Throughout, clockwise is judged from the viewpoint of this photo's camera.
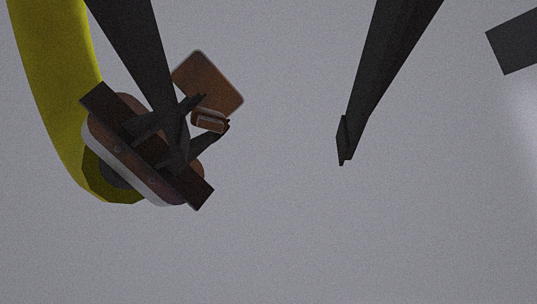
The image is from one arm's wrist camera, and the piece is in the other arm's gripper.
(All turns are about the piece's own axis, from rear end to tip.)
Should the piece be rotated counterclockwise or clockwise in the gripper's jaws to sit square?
Clockwise
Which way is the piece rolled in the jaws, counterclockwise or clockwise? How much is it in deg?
Counterclockwise, 31.4°
